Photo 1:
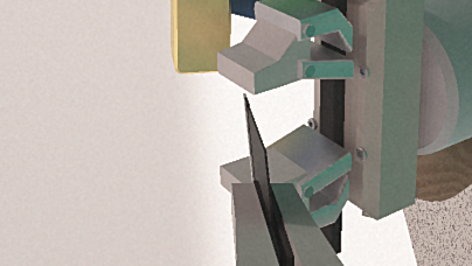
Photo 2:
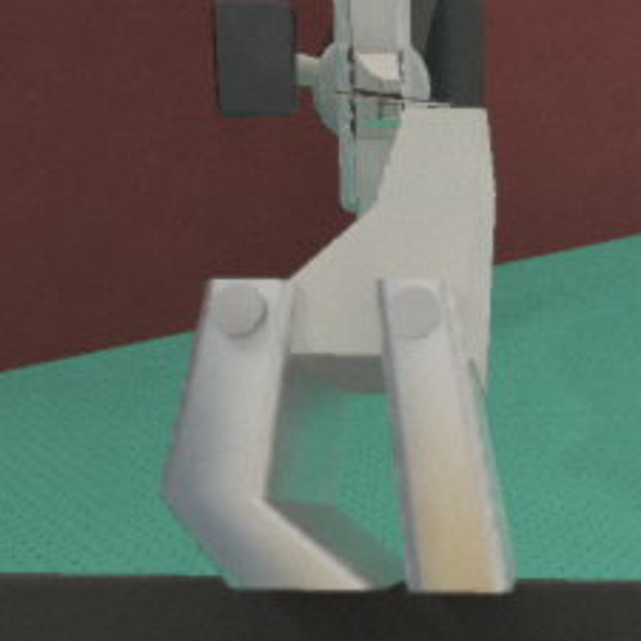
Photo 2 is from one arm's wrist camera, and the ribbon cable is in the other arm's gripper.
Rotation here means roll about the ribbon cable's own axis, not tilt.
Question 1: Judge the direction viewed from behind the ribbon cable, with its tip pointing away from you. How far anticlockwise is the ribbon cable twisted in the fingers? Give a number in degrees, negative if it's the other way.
6

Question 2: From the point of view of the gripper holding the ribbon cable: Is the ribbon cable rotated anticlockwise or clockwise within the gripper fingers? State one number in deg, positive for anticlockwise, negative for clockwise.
6

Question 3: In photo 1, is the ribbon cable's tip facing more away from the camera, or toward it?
away
